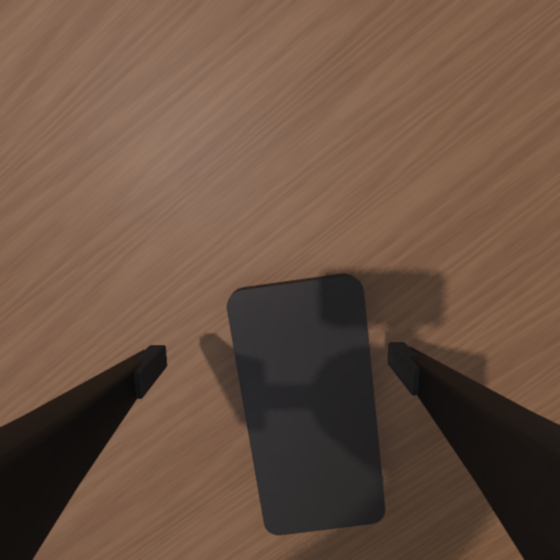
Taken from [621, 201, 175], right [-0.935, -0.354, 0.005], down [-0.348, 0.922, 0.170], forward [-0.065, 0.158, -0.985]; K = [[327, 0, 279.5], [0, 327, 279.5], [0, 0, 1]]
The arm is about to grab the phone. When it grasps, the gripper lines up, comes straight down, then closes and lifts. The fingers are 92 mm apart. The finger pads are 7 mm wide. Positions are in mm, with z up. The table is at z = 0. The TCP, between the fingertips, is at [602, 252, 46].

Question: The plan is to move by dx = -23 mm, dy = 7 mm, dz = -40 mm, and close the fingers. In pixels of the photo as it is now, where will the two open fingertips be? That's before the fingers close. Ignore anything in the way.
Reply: [227, 352] and [395, 350]

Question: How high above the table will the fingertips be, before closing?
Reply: 6 mm

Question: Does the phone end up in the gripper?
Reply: Yes.

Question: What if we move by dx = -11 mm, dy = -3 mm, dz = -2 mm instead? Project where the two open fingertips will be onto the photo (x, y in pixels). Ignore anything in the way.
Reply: [194, 356] and [410, 354]

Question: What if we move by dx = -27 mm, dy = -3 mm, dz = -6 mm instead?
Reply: [231, 364] and [440, 361]

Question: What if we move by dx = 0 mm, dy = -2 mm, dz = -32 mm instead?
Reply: [188, 328] and [368, 325]
